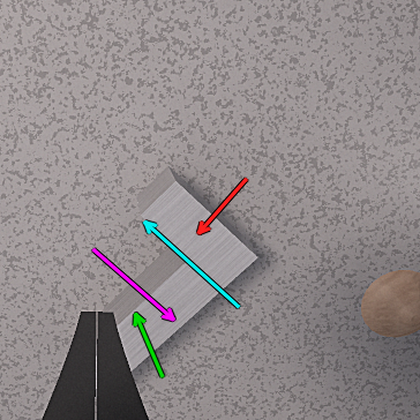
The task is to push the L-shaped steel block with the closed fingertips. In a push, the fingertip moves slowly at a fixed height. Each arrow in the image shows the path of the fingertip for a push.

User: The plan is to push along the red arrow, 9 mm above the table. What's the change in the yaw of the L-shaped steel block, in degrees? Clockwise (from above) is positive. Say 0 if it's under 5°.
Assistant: 0
